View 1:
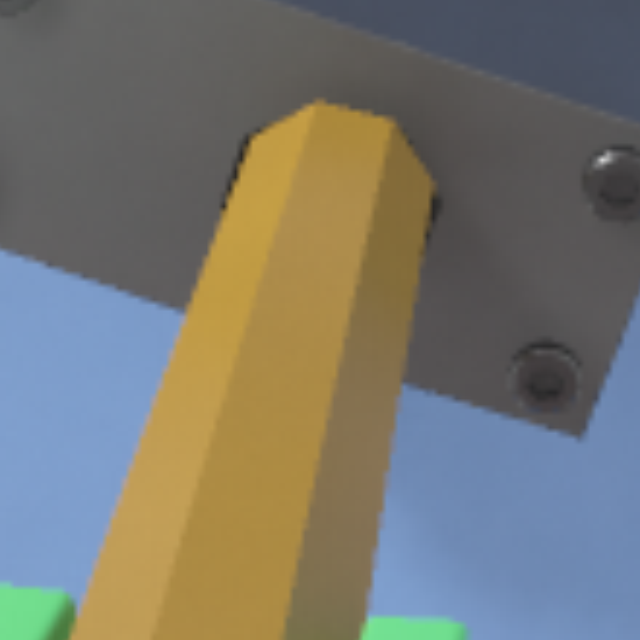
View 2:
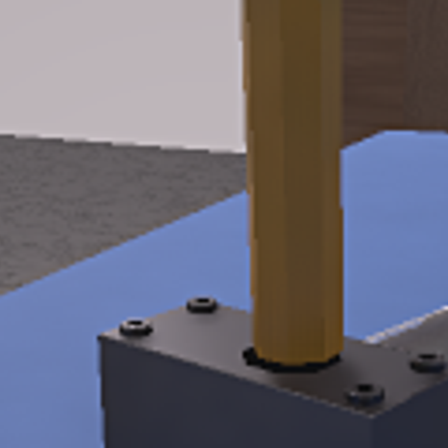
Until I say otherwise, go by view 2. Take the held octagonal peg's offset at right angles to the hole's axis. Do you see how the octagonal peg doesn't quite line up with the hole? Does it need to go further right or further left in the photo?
It needs to go further left.
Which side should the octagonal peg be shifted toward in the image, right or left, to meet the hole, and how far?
Left, 1.2 mm
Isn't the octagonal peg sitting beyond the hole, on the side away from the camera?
Yes
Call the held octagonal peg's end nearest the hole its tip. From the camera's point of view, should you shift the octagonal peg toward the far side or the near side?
The near side
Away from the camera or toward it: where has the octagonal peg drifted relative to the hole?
Away from it
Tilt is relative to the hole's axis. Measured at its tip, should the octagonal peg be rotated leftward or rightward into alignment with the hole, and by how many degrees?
Leftward, 1.7°
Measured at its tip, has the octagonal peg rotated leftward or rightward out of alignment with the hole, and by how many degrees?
Rightward, 1.7°
